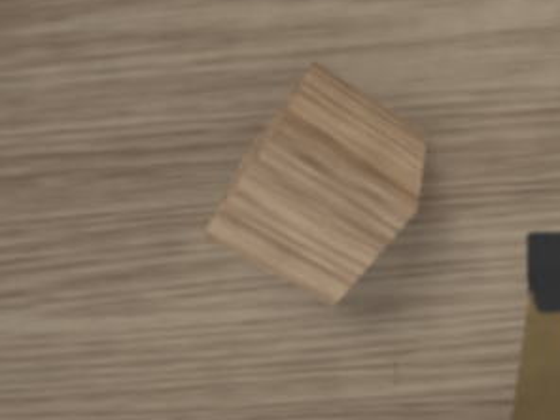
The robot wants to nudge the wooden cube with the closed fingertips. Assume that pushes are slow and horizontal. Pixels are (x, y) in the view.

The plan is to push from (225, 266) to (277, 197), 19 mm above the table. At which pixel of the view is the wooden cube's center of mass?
(323, 180)

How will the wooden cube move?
It slides, and turns clockwise by about 15° (seen from above).
